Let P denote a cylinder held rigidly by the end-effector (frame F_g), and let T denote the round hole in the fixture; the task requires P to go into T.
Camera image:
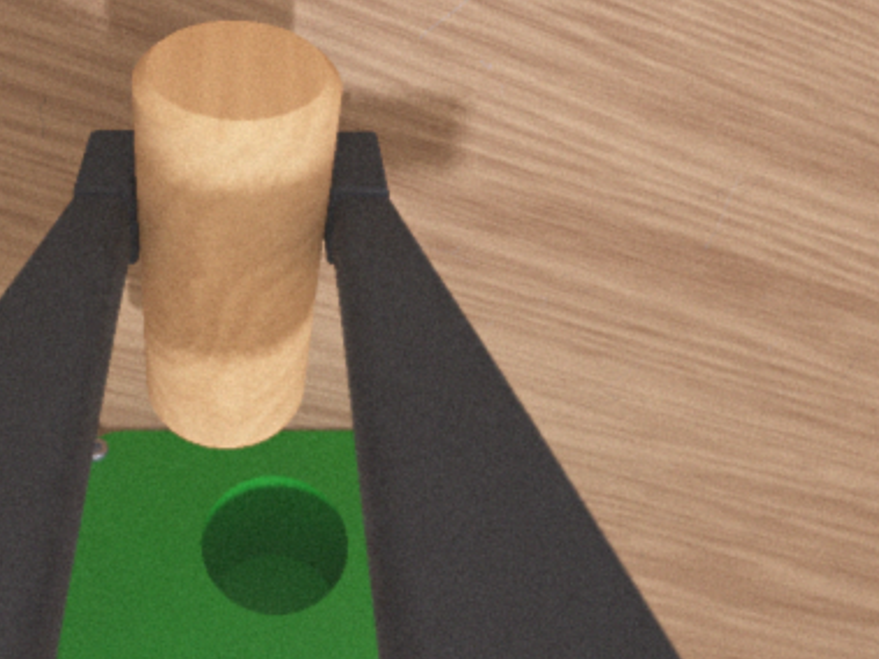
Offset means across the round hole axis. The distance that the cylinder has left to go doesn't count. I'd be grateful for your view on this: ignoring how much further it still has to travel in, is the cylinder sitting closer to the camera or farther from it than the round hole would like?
farther
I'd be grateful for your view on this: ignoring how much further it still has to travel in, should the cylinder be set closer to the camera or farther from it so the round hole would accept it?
closer
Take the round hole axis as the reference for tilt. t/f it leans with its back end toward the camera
true
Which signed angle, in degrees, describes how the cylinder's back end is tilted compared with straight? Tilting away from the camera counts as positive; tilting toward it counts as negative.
-4°
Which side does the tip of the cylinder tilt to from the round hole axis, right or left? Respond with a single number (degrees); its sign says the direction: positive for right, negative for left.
-2
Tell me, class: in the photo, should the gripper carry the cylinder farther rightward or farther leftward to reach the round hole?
It should carry it farther rightward.
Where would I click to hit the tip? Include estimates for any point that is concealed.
[225, 384]
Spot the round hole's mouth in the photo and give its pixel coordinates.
[274, 540]
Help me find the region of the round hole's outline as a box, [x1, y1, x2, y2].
[201, 476, 348, 614]
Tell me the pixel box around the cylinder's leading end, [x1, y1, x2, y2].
[158, 331, 292, 443]
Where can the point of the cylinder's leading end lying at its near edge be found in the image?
[223, 443]
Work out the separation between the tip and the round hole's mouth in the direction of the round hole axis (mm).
37.0 mm
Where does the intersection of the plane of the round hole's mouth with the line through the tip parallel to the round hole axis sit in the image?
[228, 507]
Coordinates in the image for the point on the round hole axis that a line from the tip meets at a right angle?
[277, 416]
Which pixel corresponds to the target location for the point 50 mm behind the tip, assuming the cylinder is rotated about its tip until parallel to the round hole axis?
[219, 156]
